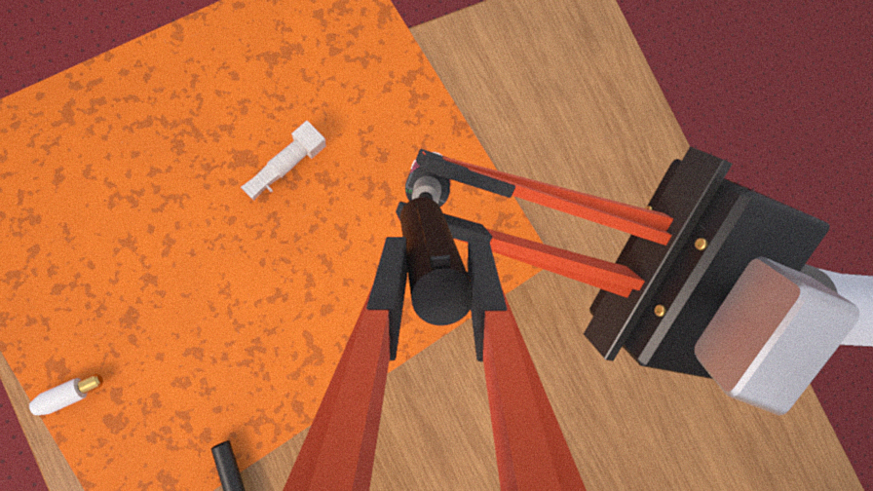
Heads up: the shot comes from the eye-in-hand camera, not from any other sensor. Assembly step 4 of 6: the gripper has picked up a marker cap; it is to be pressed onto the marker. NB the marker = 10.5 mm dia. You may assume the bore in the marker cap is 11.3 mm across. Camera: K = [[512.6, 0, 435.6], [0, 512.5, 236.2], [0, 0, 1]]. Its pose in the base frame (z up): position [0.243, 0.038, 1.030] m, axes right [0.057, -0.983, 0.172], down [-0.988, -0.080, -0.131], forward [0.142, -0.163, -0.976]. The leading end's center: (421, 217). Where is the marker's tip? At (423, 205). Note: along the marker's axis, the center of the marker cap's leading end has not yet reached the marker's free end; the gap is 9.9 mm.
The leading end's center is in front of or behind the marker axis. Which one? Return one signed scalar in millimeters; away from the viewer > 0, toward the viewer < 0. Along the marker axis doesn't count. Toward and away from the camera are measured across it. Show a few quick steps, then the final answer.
Leading end at (421, 217), marker at (423, 205)
Gap along the axis ≈ 9.9 mm
Pushed straight on, it lands at (423, 208)
Its miss has a component of 3.1 px away from the viewer
Scale that way ≈ 2.86 px/mm
Offset = 3.1 / 2.86 = 1.1 mm
Answer: 1.1

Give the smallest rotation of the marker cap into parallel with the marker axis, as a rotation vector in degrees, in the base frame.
[-7, 0, -4]

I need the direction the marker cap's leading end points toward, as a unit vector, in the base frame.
[0.46, -0.02, -0.89]

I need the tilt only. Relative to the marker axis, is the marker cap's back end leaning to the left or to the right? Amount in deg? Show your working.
Leading end at (421, 217)
50 mm back along its center line: (439, 285)
If it were straight, that would be at (407, 282)
The difference has a component of 32.0 px to the right
At about 4.41 px/mm, that's 32.0 / 4.41 = 7.3 mm
Its back end leans asin(7.3 / 50) = 8° that way, so its leading end points to the left
Answer: 8° right

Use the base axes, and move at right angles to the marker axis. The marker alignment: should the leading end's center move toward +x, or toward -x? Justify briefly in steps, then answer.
Move to the right ≈ -0.1 mm, along [-0.15, -0.98, 0.11]
Move away from the viewer ≈ -1.1 mm, along [-0.87, 0.08, -0.48]
x: -0.1 × -0.15 + -1.1 × -0.87 = 1.0 mm
Answer: +x

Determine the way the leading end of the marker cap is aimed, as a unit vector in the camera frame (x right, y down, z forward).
[-0.11, -0.34, 0.93]

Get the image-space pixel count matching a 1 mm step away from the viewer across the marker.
2.9

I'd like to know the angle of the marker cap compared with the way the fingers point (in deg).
7
